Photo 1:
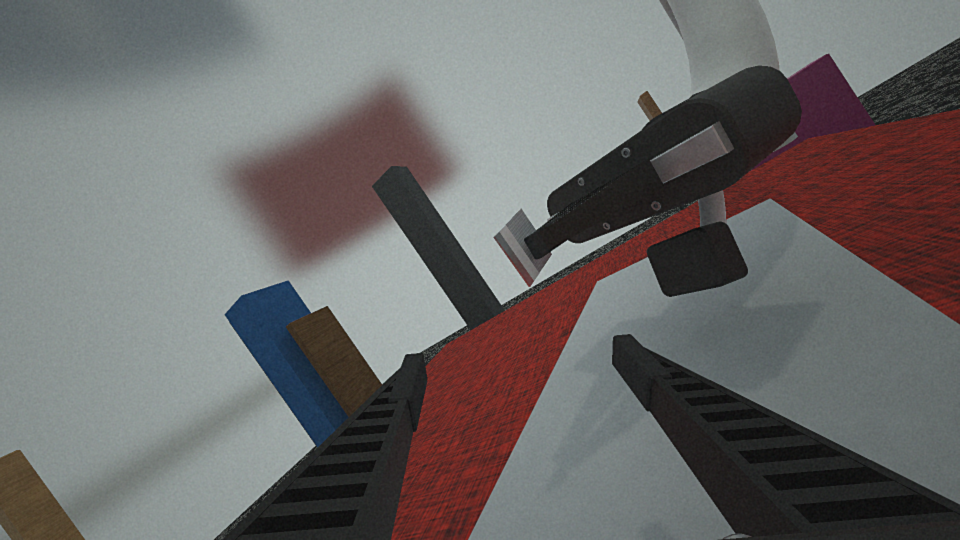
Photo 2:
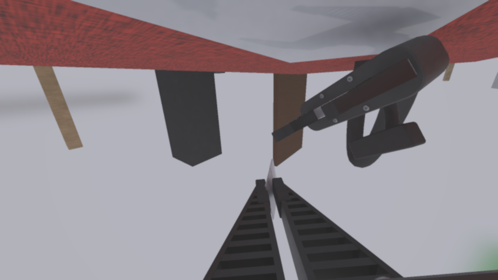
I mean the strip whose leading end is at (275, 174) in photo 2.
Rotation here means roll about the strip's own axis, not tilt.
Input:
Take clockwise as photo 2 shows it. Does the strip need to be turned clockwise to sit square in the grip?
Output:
Yes
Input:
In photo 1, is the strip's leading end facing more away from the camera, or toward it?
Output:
Toward
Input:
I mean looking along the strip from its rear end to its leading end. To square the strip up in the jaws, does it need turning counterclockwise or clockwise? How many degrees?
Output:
Clockwise, 8°
